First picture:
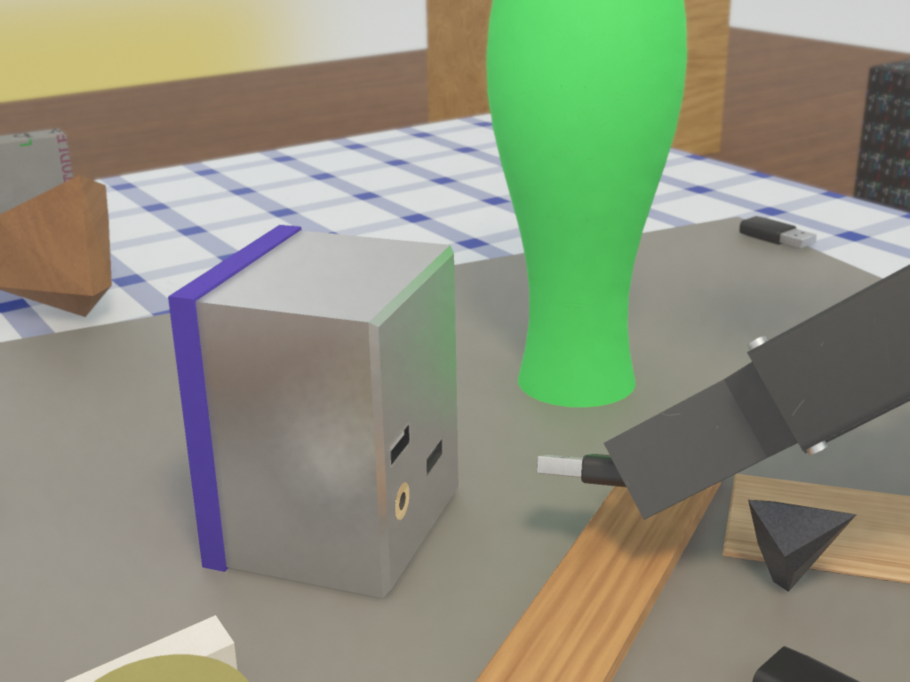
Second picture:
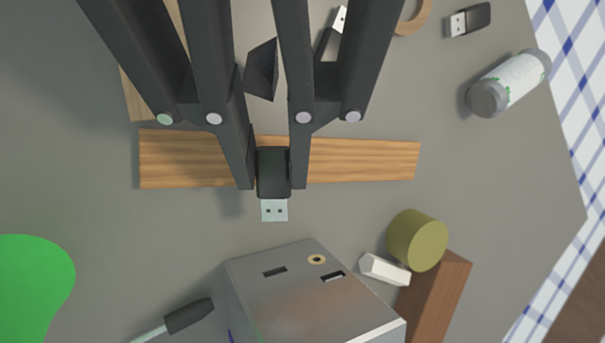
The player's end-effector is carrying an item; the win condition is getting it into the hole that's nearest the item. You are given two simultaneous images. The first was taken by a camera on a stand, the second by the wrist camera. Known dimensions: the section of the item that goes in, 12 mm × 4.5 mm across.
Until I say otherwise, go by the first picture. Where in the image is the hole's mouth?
(434, 456)
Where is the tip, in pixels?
(542, 463)
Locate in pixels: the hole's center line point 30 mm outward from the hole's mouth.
(541, 473)
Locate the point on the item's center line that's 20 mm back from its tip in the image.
(617, 470)
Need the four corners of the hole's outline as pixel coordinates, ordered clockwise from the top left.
(441, 438), (442, 454), (426, 475), (426, 459)
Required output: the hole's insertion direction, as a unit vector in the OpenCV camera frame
[-0.95, -0.12, 0.30]
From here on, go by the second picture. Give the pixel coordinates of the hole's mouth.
(275, 271)
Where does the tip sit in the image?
(275, 219)
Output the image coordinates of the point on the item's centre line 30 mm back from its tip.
(272, 157)
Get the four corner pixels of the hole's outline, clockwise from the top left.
(261, 272), (284, 265), (288, 270), (265, 278)
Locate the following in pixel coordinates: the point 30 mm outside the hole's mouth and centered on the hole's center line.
(272, 217)
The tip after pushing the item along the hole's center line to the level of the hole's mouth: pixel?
(277, 275)
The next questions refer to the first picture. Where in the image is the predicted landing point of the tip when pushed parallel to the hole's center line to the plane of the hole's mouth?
(434, 447)
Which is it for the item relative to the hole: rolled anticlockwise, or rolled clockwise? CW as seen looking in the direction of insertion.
clockwise
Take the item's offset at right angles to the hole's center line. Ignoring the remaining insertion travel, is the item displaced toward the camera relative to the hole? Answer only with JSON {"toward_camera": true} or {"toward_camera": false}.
{"toward_camera": true}
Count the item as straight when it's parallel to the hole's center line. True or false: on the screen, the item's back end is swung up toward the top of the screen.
True
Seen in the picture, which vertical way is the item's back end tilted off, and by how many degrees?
Up, 3°
